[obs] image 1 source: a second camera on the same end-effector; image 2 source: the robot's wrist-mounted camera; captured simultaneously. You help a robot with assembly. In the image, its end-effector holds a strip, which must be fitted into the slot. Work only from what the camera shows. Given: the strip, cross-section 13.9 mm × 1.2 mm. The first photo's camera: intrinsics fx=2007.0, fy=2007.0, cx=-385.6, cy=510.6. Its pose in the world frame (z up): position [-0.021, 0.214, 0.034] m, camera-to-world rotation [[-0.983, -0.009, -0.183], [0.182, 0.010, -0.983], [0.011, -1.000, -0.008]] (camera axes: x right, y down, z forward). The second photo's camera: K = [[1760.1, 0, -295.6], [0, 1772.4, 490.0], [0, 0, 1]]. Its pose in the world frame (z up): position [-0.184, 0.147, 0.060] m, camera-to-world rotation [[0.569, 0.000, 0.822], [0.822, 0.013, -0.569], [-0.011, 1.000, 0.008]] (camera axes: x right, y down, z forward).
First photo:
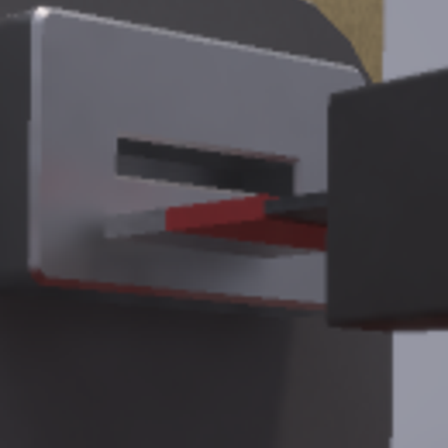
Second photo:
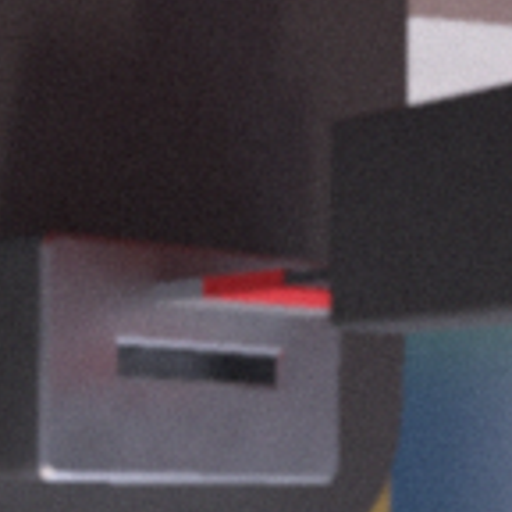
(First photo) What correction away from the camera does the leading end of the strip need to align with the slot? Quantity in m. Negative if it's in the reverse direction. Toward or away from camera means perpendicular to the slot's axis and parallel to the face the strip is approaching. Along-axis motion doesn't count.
0.0030

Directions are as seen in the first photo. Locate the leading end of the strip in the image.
x=189, y=238

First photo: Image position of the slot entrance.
x=212, y=168

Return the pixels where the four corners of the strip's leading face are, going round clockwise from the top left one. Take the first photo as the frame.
x=105, y=216, x=268, y=237, x=268, y=258, x=105, y=238

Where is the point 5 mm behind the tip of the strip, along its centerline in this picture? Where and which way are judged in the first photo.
x=265, y=228

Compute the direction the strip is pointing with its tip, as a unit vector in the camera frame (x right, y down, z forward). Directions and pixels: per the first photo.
[-0.58, -0.01, 0.82]

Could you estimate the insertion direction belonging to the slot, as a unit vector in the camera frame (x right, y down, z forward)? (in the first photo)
[-0.54, -0.01, 0.84]

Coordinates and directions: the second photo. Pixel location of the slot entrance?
x=203, y=364

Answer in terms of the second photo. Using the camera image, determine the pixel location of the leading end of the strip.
x=234, y=300

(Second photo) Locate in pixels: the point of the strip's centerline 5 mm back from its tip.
x=296, y=294

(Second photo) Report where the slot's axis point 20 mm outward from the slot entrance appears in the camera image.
x=493, y=347

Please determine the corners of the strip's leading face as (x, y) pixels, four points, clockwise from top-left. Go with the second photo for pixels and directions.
x=154, y=284, x=309, y=298, x=308, y=316, x=154, y=303

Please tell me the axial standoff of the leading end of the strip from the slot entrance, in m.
0.0004

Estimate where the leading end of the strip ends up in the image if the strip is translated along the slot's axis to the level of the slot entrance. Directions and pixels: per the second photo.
x=228, y=301

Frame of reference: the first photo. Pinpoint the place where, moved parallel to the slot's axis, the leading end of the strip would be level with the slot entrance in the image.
x=183, y=238

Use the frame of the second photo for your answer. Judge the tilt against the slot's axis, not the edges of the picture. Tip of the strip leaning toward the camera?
No

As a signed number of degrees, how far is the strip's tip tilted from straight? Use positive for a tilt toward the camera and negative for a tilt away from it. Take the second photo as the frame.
-2°
